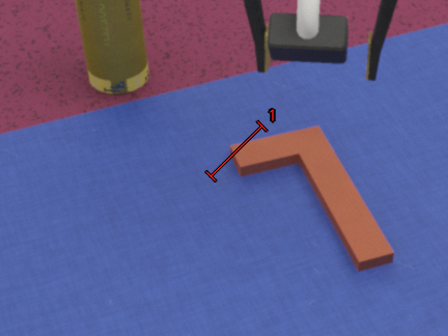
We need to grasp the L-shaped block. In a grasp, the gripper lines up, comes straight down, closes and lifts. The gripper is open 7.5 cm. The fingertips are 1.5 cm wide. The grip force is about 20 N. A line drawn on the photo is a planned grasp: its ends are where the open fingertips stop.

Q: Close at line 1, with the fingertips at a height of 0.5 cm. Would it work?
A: No.
